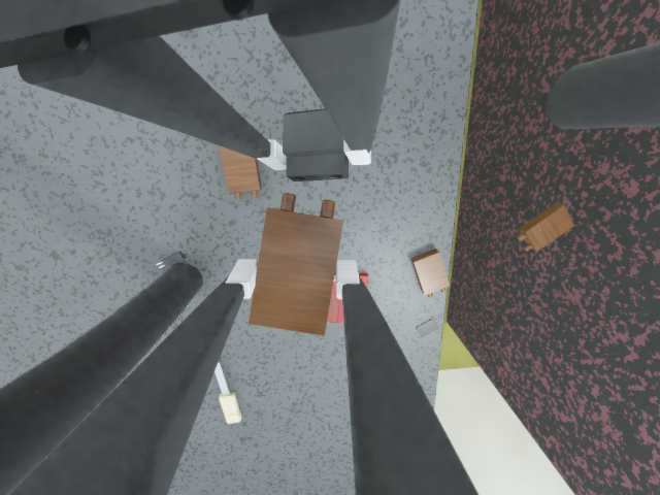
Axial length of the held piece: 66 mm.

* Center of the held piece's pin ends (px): (309, 197)
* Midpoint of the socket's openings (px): (317, 177)
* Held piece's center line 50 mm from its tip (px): (293, 295)
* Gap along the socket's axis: 11.7 mm
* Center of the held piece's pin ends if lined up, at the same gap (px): (317, 199)
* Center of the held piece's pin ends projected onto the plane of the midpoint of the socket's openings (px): (309, 174)
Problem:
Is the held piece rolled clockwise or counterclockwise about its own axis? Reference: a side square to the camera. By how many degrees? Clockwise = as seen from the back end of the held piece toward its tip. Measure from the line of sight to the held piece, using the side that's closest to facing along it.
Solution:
Counterclockwise, 5°
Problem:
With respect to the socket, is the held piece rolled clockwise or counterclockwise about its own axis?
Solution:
Clockwise
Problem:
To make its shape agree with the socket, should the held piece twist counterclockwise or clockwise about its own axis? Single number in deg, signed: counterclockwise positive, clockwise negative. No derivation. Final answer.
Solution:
15
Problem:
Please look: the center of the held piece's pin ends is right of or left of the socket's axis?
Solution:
Left
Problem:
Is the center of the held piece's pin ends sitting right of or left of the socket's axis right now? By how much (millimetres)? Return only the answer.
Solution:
Left, 4.2 mm
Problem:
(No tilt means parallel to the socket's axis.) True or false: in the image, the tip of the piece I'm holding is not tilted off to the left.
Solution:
True
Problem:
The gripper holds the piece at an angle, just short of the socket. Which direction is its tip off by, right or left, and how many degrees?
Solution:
Right, 9 degrees
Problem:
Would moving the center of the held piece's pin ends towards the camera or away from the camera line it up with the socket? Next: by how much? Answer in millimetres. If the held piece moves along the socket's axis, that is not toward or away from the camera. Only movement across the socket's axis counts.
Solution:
Away, 6.6 mm
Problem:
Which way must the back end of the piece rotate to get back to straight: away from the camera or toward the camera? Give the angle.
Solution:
Toward the camera, 3°
